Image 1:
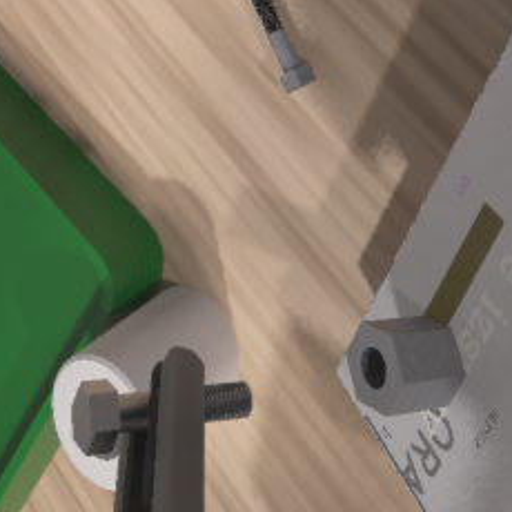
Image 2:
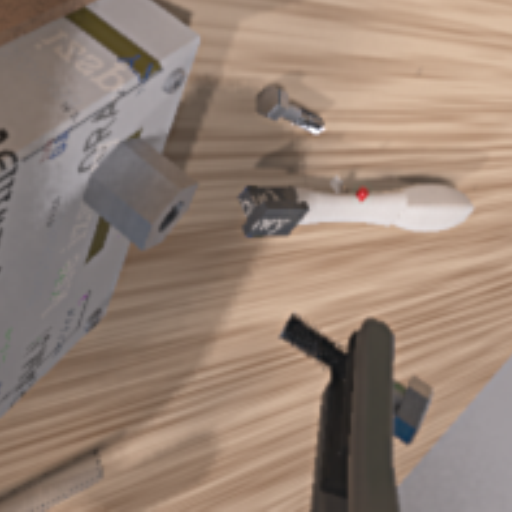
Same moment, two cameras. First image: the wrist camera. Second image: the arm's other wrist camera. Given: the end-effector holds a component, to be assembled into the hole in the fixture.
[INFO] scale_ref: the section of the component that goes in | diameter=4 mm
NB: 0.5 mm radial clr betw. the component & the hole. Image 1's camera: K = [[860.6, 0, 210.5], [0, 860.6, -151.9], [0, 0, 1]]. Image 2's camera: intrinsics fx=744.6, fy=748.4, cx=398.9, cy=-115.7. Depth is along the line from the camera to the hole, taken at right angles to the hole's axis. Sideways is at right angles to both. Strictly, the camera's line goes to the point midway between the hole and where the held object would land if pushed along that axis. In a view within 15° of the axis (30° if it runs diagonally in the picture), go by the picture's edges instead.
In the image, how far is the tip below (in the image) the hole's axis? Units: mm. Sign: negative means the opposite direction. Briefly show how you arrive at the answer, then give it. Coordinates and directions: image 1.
Tip at (245, 399), hole at (373, 367)
Gap along the axis ≈ 23.0 mm
Pushed straight in, it lands at (380, 380)
Its miss has a component of 13.3 px toward the bottom of the picture
Scale that way ≈ 8.58 px/mm
Offset = 13.3 / 8.58 = 1.6 mm
Final answer: 1.6
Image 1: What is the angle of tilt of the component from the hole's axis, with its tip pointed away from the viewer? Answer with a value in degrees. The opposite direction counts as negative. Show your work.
If it were straight, the component would be seen about 55° from end-on
It's seen about 59° from end-on
Its tail end leans 59 - 55 = 4° away from the viewer, so its tip points toward the viewer
Final answer: -4
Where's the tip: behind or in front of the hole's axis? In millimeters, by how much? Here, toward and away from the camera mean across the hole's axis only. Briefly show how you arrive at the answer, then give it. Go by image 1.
Image 1: tip at (245, 399), hole at (373, 367)
Image 2: tip at (286, 324), hole at (171, 216)
Let g be the gap along the axis, d the offset away from image 1's camera, and s the offset downward in image 1
s ≈ 1.5 mm
In image 1 it looks 16.2 mm out along the axis: 0.74 g + 0.68 d - 0.01 s = 16.2
In image 2 it looks 21.9 mm out along the axis: 0.96 g - 0.08 d - 0.25 s = 21.9
Solving: g = 23.1 mm, d = -1.3 mm
Final answer: in front, 1.3 mm
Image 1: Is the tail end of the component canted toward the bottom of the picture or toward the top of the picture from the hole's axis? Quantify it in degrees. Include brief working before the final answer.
Tip at (245, 399)
20 mm back along its center line: (93, 416)
If it were straight, that would be at (99, 419)
The difference has a component of 3.6 px toward the top of the picture
At about 10.63 px/mm, that's 3.6 / 10.63 = 0.3 mm
Its tail end leans asin(0.3 / 20) = 1° that way, so its tip points toward the bottom of the picture
Final answer: up, 1°
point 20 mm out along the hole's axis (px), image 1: (258, 382)
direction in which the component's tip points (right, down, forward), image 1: [0.87, 0.19, 0.45]
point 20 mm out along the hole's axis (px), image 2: (276, 301)
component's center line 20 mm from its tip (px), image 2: (412, 410)
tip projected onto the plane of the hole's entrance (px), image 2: (163, 223)
